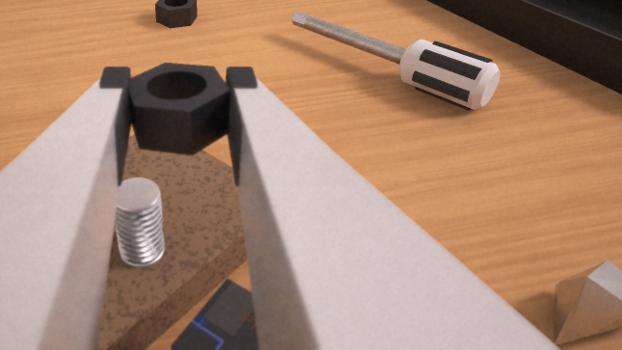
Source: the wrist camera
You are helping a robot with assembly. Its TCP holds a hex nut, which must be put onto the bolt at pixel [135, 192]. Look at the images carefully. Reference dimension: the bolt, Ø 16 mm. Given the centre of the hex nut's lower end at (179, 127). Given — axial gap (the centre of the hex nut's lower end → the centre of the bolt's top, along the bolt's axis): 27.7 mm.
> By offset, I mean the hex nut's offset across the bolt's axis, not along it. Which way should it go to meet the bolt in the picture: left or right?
Left
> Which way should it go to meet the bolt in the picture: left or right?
Left
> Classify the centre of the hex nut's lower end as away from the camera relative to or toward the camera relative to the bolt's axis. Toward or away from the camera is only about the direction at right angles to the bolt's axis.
Toward
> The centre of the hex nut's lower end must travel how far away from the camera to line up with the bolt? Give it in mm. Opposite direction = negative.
+4.8
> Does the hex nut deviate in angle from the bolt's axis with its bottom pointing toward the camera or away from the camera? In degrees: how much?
Toward, 3.6°
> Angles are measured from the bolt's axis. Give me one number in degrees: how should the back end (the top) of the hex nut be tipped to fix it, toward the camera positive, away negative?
+3.6°
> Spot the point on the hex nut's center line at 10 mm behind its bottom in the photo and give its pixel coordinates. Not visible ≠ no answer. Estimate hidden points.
(177, 96)
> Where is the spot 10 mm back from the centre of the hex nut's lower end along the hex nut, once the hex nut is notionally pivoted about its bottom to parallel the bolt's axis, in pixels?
(177, 97)
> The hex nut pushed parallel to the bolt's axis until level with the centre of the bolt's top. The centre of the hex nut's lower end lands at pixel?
(182, 199)
